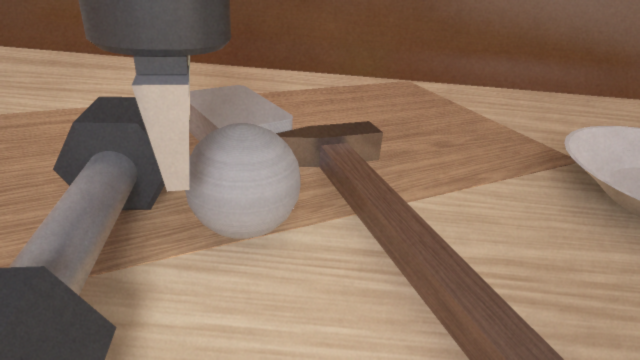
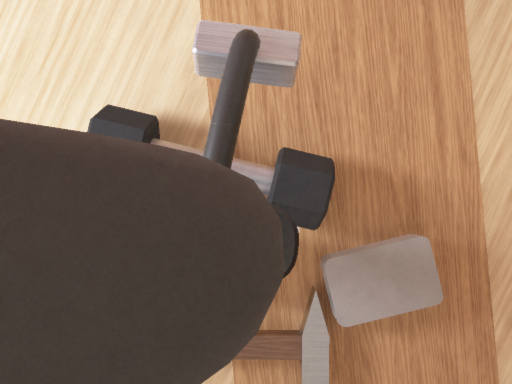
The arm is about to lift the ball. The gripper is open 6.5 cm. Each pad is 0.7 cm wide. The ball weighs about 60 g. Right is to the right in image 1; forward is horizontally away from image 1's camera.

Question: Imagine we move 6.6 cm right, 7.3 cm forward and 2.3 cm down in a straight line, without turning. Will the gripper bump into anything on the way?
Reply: Yes.
